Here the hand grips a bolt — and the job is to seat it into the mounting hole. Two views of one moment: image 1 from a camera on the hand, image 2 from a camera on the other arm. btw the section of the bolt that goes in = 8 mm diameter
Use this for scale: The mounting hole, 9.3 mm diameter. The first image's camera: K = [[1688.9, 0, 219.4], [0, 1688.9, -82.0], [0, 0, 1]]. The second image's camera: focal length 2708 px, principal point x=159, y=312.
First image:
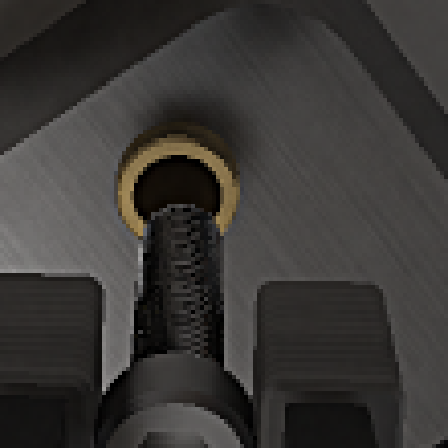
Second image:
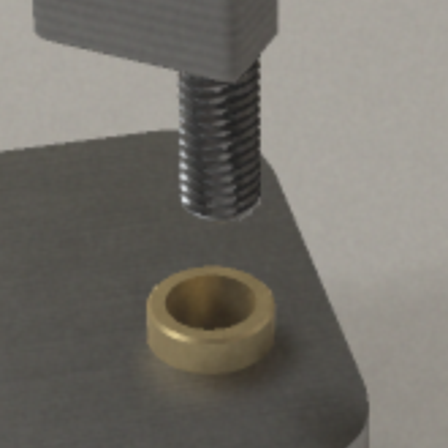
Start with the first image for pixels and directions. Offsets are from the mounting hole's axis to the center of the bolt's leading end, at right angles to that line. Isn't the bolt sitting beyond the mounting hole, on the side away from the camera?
No
